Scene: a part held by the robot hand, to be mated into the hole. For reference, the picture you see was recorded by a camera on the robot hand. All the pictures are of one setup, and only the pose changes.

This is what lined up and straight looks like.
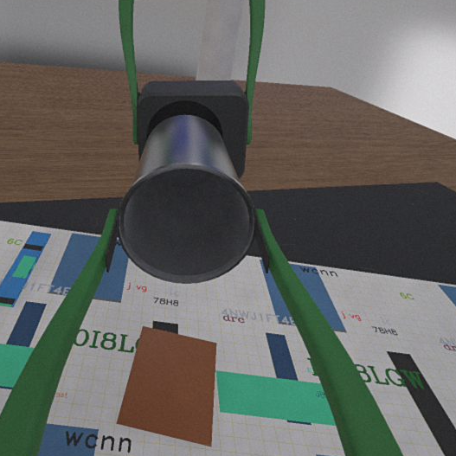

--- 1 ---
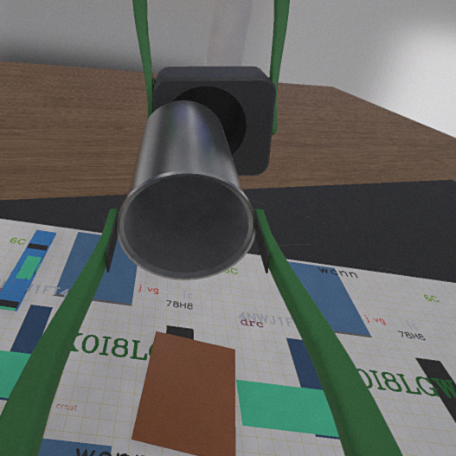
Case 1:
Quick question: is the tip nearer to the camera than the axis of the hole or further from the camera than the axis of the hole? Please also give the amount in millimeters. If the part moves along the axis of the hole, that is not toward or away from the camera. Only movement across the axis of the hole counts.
2 mm further
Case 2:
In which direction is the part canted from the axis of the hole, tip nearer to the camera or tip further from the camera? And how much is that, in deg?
8° nearer

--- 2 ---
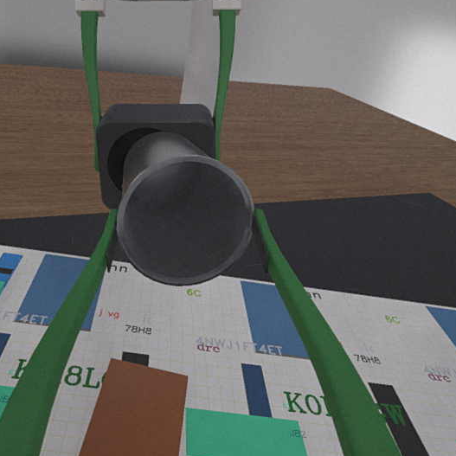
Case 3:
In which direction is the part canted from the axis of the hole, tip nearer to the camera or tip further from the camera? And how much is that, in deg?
10° further

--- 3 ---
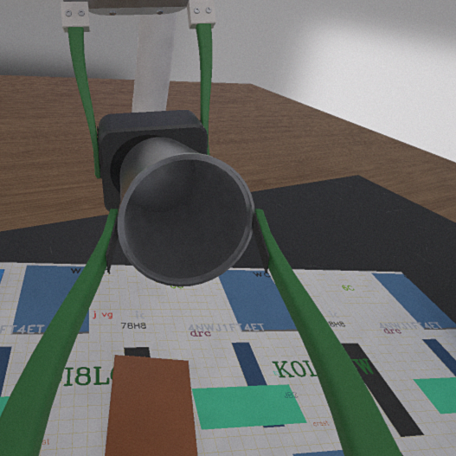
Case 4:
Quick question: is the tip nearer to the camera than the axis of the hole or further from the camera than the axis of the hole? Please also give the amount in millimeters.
6 mm nearer
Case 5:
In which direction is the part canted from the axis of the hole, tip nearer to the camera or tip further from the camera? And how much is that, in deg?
11° further
